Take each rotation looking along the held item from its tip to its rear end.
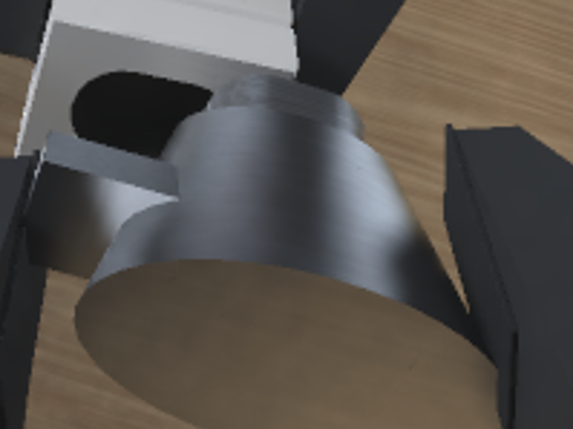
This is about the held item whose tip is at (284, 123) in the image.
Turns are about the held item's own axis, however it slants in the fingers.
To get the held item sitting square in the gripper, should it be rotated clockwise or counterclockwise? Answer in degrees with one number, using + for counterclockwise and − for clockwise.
-20.8
